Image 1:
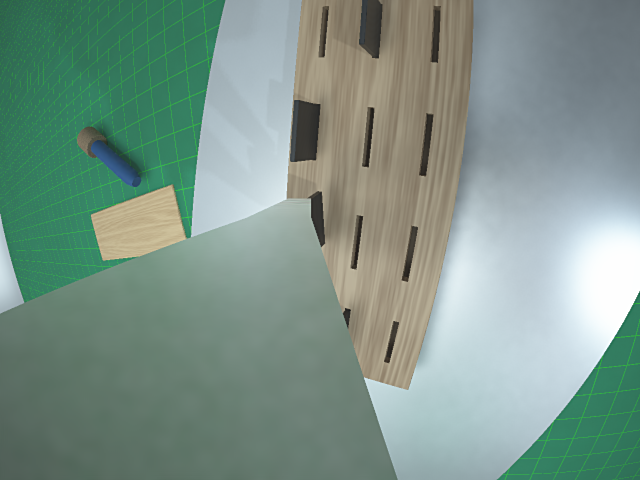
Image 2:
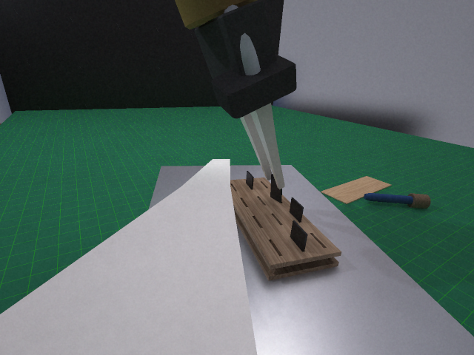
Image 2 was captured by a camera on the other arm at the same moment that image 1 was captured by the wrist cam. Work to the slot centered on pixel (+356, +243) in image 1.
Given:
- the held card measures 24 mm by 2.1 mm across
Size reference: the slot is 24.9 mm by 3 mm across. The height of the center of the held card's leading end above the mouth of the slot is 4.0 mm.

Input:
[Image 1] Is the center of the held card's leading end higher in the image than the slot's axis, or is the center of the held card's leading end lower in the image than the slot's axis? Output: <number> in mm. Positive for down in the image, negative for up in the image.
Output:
-11
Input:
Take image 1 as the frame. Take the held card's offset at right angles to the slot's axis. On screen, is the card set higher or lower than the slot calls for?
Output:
higher
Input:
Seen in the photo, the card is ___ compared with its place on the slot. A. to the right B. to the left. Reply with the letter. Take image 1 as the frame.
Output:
B
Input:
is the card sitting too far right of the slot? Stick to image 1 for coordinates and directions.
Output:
no
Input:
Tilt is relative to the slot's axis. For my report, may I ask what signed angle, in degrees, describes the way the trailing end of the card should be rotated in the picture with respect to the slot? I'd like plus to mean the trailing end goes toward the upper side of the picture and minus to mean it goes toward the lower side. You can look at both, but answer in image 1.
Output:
+9°
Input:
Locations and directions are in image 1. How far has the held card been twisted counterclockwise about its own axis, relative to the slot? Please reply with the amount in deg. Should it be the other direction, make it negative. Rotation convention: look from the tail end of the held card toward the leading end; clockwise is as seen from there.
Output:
5
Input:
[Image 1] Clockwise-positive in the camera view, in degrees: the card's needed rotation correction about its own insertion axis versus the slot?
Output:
5°
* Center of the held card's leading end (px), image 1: (321, 217)
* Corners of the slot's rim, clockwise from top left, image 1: (356, 214), (363, 216), (356, 269), (350, 268)
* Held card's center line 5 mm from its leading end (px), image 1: (316, 222)
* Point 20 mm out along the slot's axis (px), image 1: (340, 257)
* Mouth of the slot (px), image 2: (261, 200)
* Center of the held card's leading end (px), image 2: (275, 199)
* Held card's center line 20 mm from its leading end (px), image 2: (276, 184)
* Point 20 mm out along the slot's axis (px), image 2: (262, 186)
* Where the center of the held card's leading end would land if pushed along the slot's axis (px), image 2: (275, 202)
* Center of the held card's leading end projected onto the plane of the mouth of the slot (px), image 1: (325, 215)
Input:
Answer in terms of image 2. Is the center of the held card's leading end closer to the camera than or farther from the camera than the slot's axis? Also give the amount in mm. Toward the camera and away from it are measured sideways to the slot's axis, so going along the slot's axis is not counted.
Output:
Closer, 1 mm
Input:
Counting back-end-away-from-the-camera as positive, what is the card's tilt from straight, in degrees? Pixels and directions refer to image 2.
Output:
8 degrees
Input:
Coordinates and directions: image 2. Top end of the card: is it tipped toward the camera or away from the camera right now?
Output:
away
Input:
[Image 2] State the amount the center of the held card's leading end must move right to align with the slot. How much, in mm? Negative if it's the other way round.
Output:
-18
